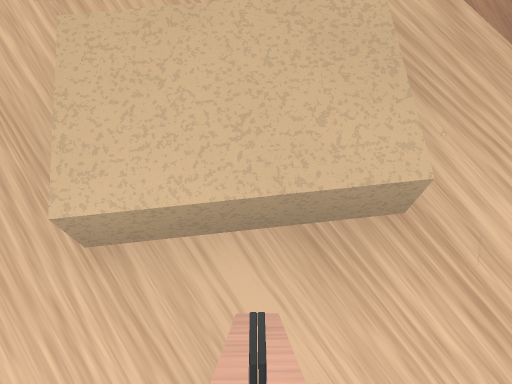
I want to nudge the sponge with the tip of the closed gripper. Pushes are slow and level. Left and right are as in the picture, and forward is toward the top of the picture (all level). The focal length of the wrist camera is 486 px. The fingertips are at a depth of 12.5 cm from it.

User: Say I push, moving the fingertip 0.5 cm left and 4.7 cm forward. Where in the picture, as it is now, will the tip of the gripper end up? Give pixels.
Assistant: (240, 157)

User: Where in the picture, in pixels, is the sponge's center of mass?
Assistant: (234, 116)

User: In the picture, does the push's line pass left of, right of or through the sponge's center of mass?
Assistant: Through it

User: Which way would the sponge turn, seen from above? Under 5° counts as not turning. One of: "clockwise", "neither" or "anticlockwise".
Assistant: neither
